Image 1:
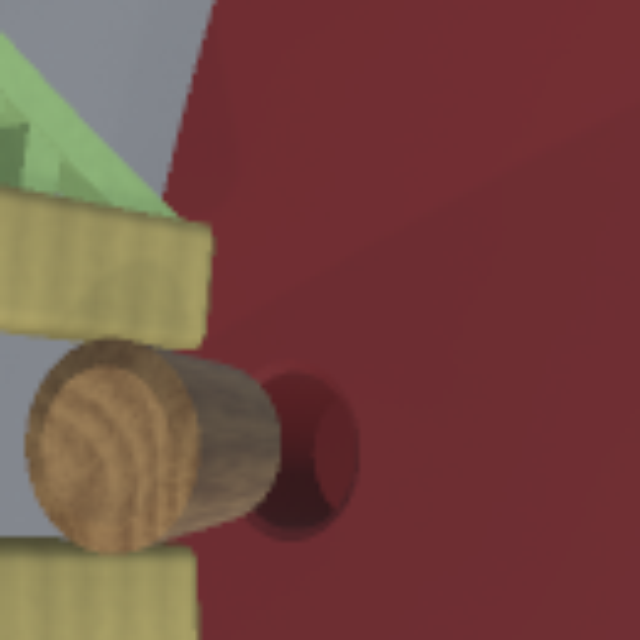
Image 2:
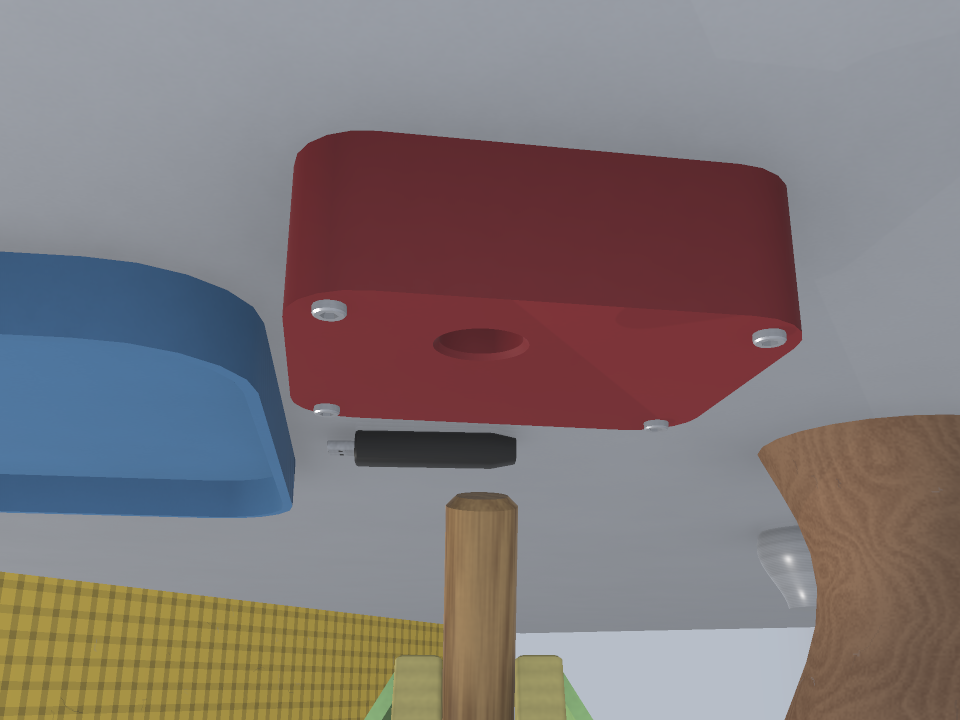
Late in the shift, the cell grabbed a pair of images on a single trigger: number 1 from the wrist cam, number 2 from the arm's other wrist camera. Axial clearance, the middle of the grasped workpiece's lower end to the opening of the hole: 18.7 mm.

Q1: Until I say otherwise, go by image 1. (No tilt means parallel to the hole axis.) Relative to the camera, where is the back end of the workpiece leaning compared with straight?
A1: Toward the camera
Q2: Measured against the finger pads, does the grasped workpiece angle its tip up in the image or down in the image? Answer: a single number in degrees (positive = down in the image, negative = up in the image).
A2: -1
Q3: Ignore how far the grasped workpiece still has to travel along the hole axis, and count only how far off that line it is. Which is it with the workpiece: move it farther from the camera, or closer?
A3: Move it farther from the camera, 3.8 mm.
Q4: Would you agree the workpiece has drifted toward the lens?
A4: Yes
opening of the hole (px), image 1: (289, 450)
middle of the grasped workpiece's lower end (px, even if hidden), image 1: (218, 443)
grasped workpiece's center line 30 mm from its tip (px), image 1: (122, 445)
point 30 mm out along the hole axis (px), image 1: (82, 439)
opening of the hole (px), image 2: (481, 345)
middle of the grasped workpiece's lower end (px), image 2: (482, 495)
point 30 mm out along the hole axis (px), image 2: (479, 584)
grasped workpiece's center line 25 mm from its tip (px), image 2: (478, 694)
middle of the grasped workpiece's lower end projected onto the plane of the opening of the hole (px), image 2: (483, 355)
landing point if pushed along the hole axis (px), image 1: (332, 449)
